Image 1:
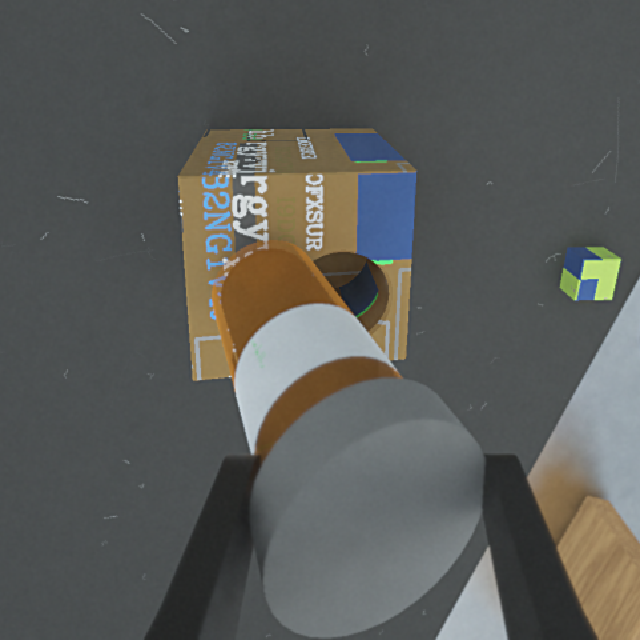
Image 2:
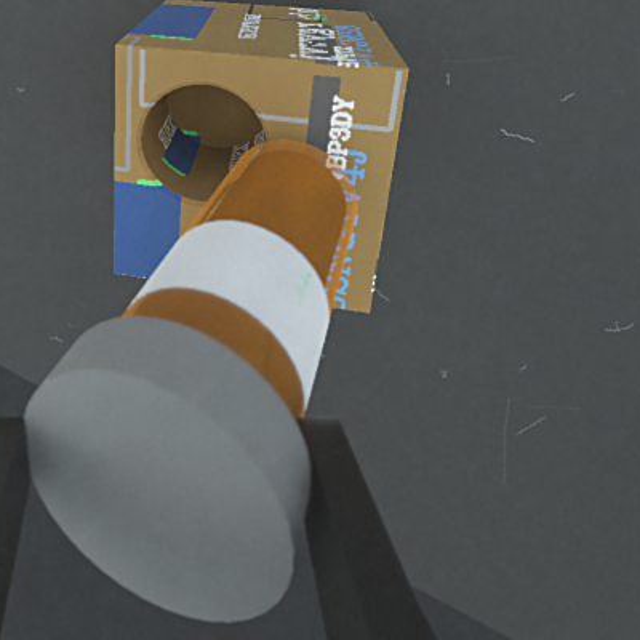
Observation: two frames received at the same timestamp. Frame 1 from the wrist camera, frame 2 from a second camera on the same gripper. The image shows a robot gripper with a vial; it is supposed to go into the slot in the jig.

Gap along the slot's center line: 4.1 mm
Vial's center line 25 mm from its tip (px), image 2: (261, 259)
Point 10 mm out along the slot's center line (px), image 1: (345, 319)

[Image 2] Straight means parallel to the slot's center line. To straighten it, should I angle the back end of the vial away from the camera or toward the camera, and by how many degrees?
Toward the camera, 2.1 degrees
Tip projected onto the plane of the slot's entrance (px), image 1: (265, 280)

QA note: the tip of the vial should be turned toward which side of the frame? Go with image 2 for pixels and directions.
Left

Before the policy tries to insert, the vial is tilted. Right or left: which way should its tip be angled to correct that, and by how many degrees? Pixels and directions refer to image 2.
Left, 12.9 degrees

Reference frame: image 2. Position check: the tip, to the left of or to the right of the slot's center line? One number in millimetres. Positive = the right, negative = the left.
21.3

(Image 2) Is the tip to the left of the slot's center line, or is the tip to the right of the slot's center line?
Right
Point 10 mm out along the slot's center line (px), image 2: (195, 165)
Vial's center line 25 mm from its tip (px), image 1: (290, 338)
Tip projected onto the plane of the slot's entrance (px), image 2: (291, 188)
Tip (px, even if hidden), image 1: (265, 288)
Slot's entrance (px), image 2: (202, 146)
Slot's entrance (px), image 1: (340, 300)
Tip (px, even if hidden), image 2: (291, 196)

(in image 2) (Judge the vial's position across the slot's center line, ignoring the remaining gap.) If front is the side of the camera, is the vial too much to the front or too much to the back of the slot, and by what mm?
Too much to the back, 6.4 mm.

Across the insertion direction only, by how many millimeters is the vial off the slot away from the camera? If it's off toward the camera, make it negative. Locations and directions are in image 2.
+6.4 mm

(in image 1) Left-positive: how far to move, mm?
-19.8 mm

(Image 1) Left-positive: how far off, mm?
19.8 mm
